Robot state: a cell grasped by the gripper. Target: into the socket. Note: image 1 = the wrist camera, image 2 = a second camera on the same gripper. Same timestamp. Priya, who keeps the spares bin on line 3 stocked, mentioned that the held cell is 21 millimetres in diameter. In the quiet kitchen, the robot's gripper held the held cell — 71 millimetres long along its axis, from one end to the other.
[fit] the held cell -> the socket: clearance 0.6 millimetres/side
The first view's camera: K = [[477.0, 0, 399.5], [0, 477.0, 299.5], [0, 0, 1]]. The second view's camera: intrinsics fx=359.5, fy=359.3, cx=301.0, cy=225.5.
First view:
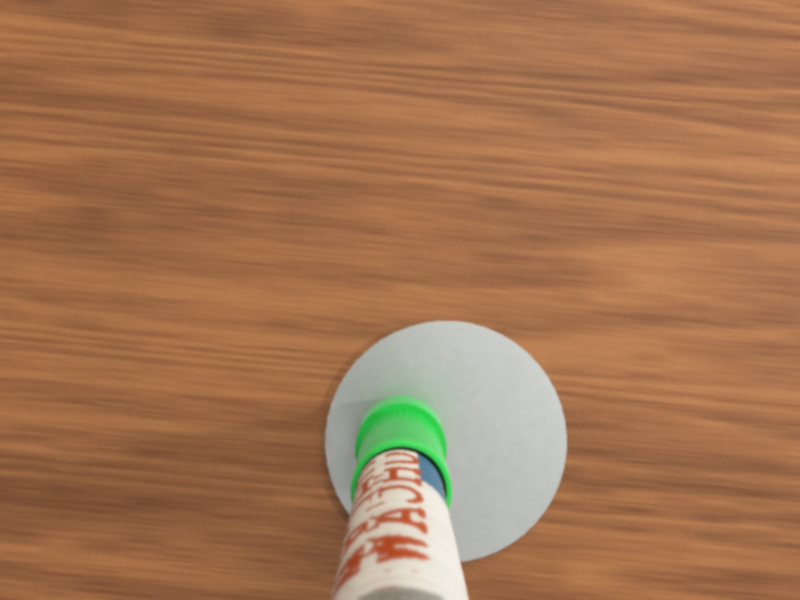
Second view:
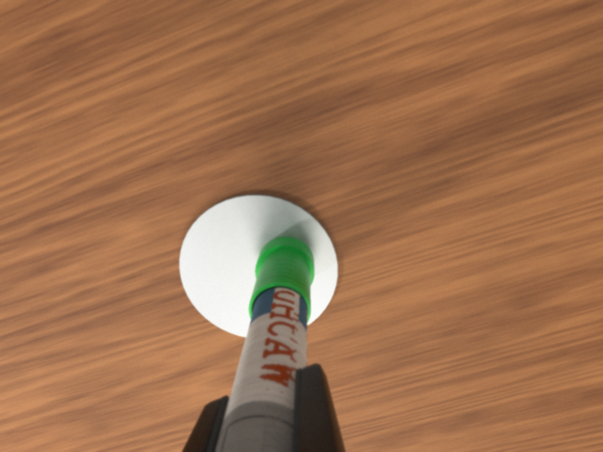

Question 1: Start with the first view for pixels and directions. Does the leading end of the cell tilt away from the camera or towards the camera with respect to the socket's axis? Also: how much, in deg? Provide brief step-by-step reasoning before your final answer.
If it were straight, the cell would be seen about 22° from end-on
It's seen about 22° from end-on
Its tail end leans 22 - 22 = 0°
Answer: 0°
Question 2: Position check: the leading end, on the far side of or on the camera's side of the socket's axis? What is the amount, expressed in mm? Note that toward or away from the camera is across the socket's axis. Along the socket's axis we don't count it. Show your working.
The first view: leading end at (399, 492), socket at (401, 492)
The second view: leading end at (280, 311), socket at (279, 311)
Let g be the gap along the axis, d the offset away from the first view's camera, and s the offset to the right in the first view
s ≈ -0.4 mm
In the first view it looks 0.1 mm out along the axis: 0.37 g + 0.93 d = 0.1
In the second view it looks -0.1 mm out along the axis: 0.54 g - 0.71 d + 0.45 s = -0.1
Solving: g = 0.2 mm, d = 0.0 mm
Answer: 0.0 mm
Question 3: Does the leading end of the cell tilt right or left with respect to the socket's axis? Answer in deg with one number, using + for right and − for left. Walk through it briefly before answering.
Leading end at (399, 492)
30 mm back along its center line: (399, 560)
If it were straight, that would be at (399, 560)
The difference has a component of 0.4 px right
At about 5.58 px/mm, that's 0.4 / 5.58 = 0.1 mm
Its tail end leans asin(0.1 / 30) = 0° that way
Answer: 0
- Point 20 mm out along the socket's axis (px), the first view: (401, 532)
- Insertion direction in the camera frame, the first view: [0.00, 0.00, 1.00]
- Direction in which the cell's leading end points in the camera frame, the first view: [0.00, 0.00, 1.00]
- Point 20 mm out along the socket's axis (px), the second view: (275, 343)
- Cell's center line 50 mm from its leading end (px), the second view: (266, 417)
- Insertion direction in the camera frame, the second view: [0.02, -0.33, 0.94]
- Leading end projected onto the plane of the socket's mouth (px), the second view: (280, 310)
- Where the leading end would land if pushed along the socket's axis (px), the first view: (399, 492)
